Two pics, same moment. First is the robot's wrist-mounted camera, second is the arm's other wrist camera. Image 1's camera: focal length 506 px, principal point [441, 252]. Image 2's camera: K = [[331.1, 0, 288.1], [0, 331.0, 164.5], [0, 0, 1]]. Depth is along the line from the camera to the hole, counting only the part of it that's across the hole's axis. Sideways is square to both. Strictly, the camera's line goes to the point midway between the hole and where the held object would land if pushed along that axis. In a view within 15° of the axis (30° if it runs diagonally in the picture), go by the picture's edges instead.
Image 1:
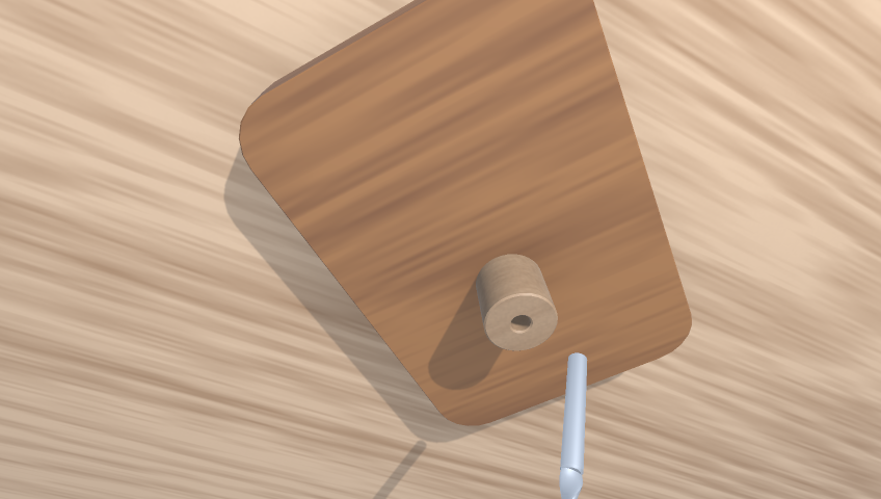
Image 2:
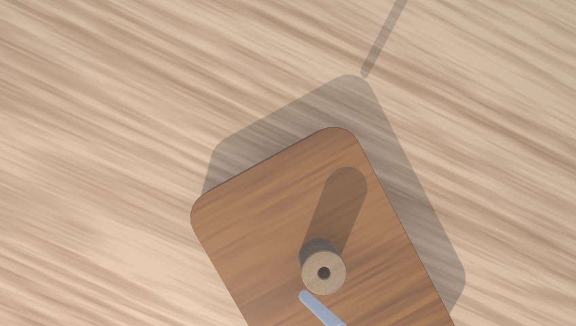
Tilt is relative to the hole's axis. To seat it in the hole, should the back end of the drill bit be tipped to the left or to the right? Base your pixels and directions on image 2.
left
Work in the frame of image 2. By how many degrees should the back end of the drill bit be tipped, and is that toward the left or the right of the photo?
18°, toward the left.
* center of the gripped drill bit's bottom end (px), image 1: [577, 358]
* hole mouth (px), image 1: [521, 324]
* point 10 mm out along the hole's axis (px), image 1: [530, 355]
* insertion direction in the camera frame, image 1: [-0.05, -0.53, 0.85]
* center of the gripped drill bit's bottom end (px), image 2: [303, 295]
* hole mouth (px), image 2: [324, 273]
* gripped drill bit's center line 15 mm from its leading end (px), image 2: [324, 314]
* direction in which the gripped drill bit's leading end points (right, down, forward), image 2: [-0.34, 0.01, 0.94]
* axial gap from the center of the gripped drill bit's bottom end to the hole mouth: 0.013 m
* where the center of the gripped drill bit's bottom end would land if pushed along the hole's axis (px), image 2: [300, 278]
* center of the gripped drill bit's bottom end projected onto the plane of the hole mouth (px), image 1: [561, 316]
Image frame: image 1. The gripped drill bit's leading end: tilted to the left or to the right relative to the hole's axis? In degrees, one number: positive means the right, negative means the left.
18
